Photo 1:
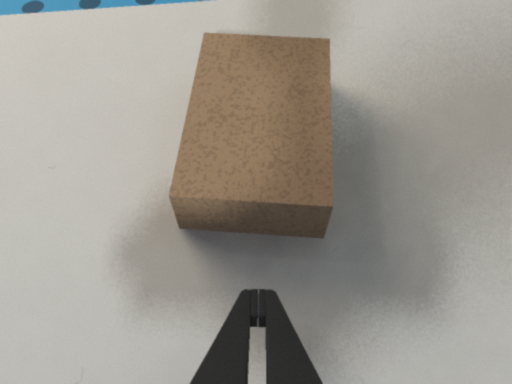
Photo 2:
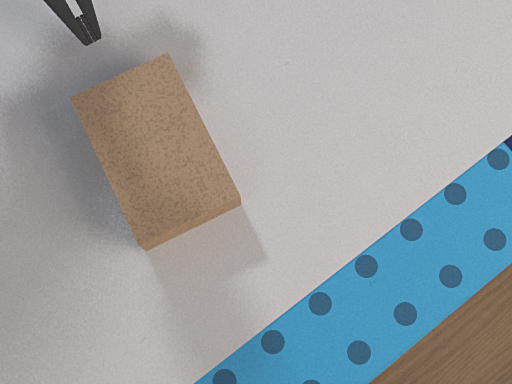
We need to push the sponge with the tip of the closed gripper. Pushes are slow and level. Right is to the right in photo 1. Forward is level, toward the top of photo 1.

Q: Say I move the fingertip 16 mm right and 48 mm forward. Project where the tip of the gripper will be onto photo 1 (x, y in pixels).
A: (298, 178)

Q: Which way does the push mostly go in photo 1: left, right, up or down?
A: up

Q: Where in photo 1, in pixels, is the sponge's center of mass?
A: (259, 127)

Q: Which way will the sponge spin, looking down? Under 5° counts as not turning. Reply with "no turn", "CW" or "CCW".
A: CCW
